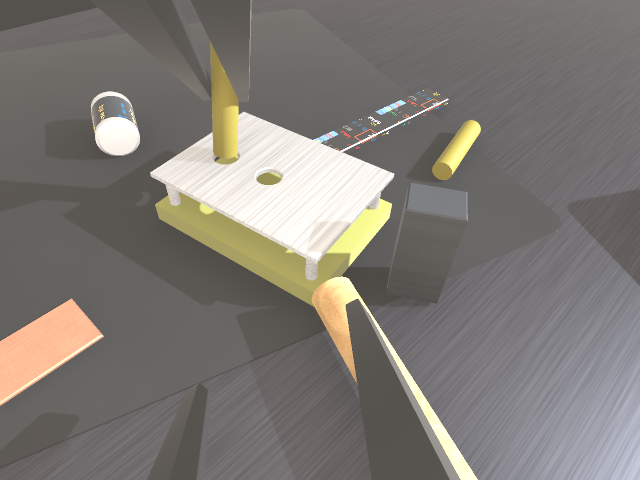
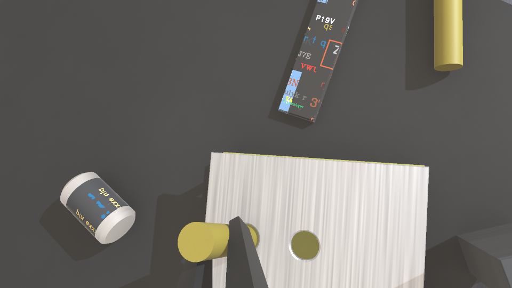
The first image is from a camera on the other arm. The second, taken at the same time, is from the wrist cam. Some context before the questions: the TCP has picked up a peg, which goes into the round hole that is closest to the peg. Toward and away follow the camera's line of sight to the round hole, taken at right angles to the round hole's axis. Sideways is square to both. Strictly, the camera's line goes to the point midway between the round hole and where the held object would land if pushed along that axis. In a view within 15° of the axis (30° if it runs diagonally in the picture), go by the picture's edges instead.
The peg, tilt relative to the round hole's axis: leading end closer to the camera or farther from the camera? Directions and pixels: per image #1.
closer
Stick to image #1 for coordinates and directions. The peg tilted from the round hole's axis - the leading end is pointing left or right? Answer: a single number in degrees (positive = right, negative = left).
-6
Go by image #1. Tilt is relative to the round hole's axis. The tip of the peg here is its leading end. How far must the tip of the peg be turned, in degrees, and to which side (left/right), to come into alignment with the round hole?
6 degrees, right
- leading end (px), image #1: (225, 152)
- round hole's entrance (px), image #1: (226, 156)
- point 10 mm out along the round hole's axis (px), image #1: (223, 138)
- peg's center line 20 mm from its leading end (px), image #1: (225, 112)
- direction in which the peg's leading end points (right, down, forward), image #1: [-0.12, 0.76, 0.64]
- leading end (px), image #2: (243, 239)
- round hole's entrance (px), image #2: (245, 238)
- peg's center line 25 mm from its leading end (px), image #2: (224, 240)
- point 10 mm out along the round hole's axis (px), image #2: (238, 241)
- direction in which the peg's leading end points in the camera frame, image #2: [0.24, 0.23, 0.94]
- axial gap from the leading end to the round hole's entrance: 2 mm
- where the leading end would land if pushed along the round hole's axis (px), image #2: (245, 238)
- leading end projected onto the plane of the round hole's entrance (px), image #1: (226, 156)
